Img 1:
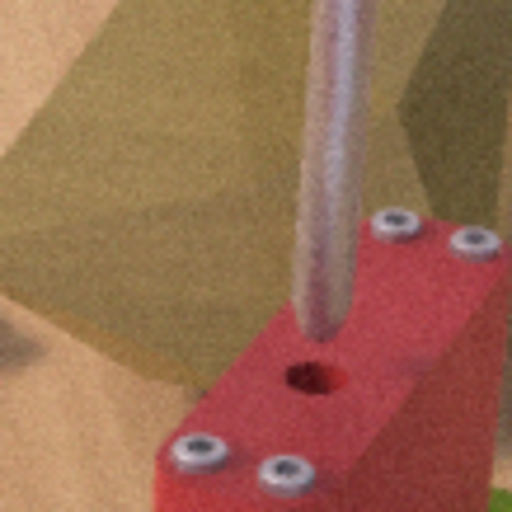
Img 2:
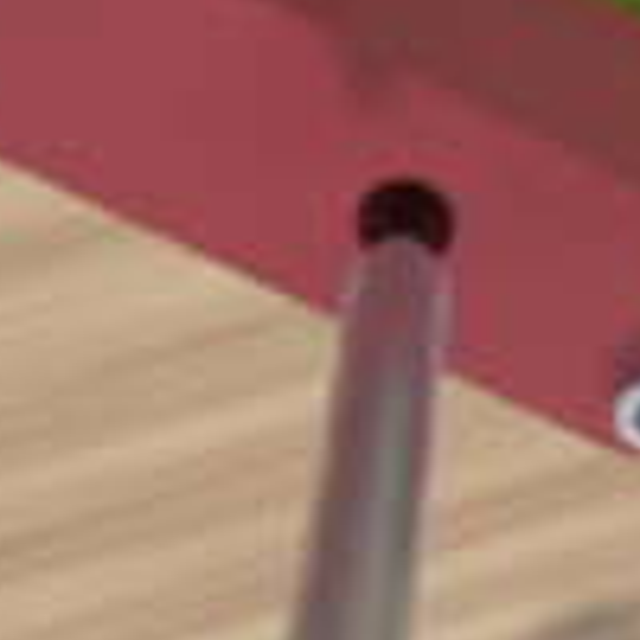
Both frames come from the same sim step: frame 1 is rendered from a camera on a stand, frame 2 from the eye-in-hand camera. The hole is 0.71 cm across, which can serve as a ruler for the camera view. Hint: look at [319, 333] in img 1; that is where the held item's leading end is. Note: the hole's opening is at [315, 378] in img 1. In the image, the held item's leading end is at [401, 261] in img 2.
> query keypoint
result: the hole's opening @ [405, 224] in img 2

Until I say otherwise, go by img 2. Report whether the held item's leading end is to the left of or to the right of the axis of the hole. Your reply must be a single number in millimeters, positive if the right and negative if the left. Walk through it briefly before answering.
Leading end at [401, 261], hole at [405, 224]
Gap along the axis ≈ 5.7 mm
Pushed straight in, it lands at [406, 224]
Its miss has a component of 1.7 px to the right
Scale that way ≈ 14.31 px/mm
Offset = 1.7 / 14.31 = 0.1 mm
Answer: 0.1
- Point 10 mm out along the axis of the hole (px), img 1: [322, 297]
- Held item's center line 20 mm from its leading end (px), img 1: [332, 168]
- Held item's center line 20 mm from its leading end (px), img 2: [380, 415]
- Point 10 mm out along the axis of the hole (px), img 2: [395, 291]
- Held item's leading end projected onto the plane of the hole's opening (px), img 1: [316, 378]
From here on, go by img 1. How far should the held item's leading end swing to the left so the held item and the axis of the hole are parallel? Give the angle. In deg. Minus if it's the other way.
0
